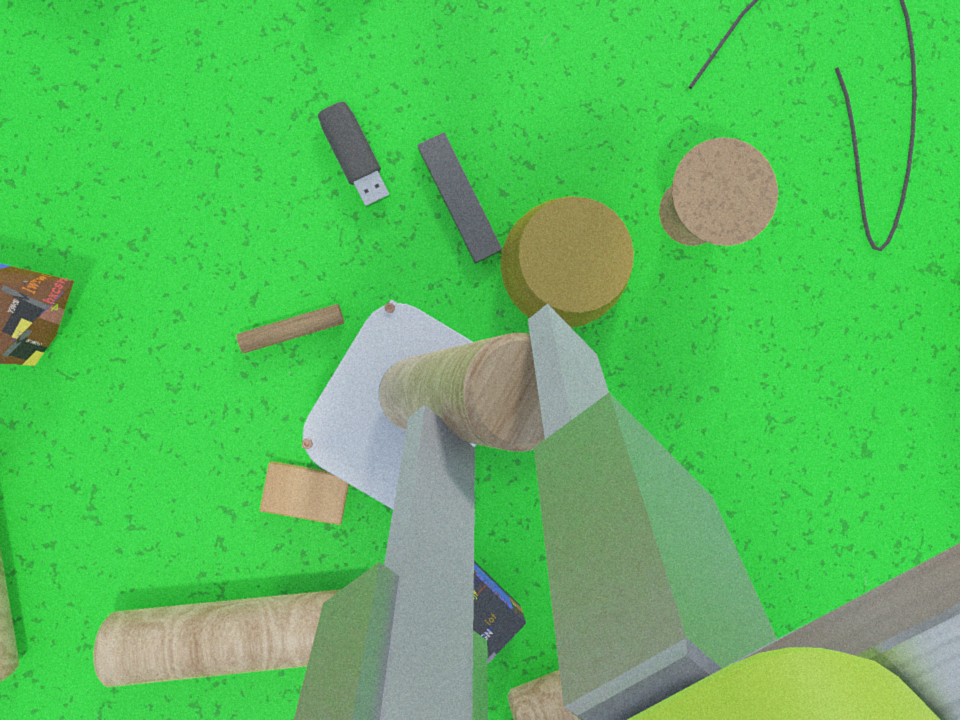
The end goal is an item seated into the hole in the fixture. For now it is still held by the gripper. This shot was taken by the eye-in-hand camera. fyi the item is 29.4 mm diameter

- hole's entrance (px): [415, 393]
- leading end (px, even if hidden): [415, 394]
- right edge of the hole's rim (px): [452, 393]
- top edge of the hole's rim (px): [415, 357]
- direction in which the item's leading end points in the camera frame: [-0.33, 0.05, 0.94]
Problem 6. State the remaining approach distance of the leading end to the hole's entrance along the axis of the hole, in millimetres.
Unclear from nearly end-on: roughly 0 to 26 mm. A side view would settle it.
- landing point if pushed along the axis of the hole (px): [415, 393]
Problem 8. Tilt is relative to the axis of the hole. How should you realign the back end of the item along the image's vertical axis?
Tilt it down
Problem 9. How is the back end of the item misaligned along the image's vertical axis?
Tilted up
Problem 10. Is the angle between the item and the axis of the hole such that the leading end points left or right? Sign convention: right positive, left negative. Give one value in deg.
-15
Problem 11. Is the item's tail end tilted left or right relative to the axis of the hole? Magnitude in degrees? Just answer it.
15 degrees right
